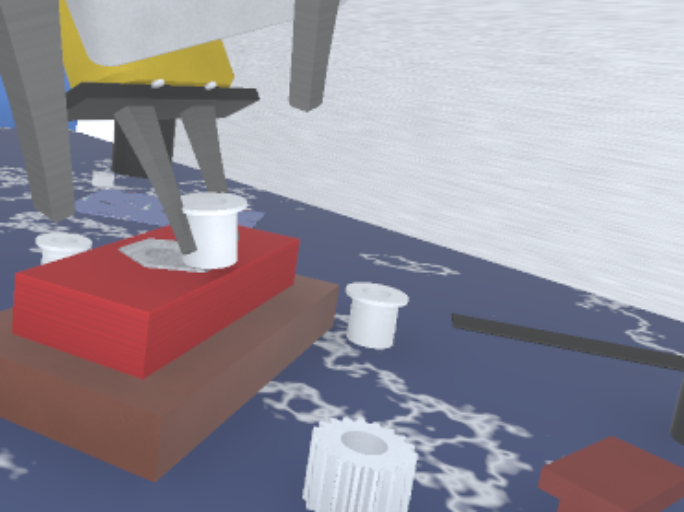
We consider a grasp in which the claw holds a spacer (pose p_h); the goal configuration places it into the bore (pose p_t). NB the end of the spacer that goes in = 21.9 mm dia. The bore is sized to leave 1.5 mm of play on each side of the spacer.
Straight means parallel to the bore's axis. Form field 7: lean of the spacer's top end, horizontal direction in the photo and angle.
Left, 7°
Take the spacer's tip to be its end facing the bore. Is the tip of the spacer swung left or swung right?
It's swung right.
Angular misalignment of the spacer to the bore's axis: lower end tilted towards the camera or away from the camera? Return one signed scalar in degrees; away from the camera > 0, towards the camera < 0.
3
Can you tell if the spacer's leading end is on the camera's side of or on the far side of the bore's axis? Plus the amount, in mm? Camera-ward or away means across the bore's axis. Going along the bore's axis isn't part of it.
Hard to tell from this view: somewhere between 17.0 mm to the camera's side and 4.0 mm to the camera's side. A closer look or another angle would help.
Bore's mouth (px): (174, 253)
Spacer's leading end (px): (209, 259)
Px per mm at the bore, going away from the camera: 0.6
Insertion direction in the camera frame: [-0.10, 0.97, 0.21]
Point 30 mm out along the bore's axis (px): (182, 182)
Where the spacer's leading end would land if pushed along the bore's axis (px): (209, 263)
